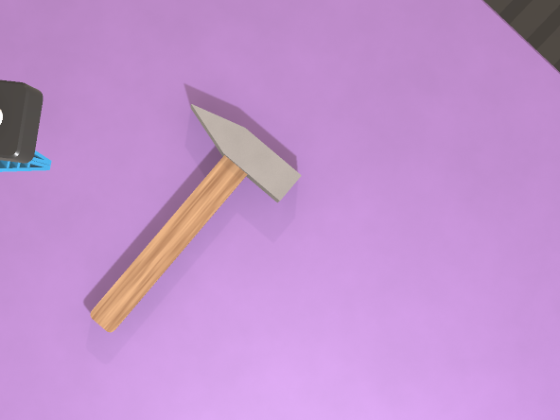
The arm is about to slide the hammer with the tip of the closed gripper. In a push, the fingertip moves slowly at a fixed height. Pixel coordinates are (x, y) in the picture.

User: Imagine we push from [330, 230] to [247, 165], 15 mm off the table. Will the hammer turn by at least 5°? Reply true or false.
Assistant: false
